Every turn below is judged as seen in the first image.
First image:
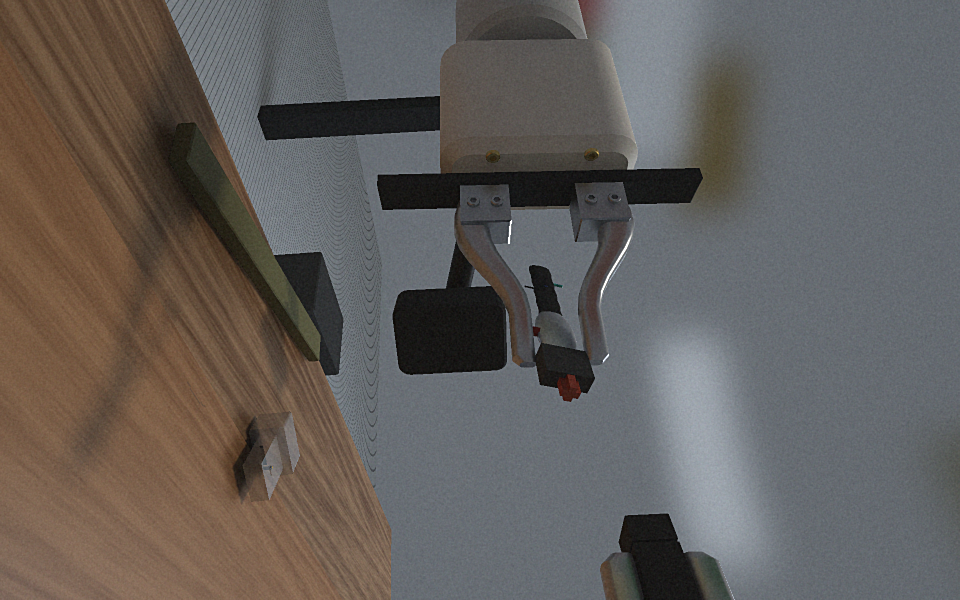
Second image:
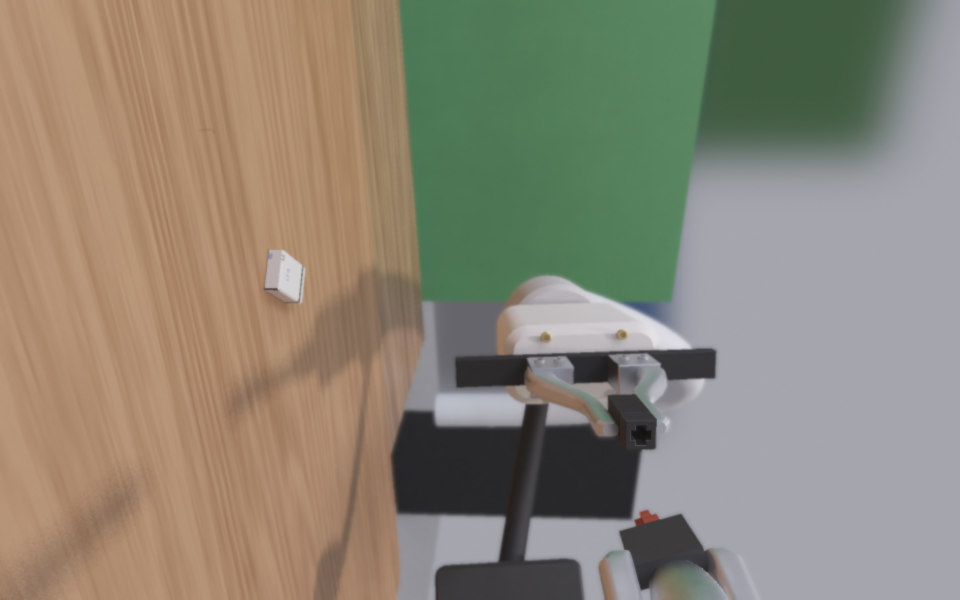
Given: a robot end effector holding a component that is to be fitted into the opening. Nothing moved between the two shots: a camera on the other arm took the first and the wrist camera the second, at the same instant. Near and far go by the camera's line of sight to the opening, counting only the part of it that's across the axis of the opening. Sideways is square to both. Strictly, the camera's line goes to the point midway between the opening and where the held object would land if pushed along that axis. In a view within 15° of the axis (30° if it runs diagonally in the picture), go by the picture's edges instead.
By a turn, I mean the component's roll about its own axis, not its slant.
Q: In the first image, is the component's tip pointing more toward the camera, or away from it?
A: toward
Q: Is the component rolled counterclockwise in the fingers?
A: no
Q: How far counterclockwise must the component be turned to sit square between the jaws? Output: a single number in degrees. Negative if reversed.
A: 16
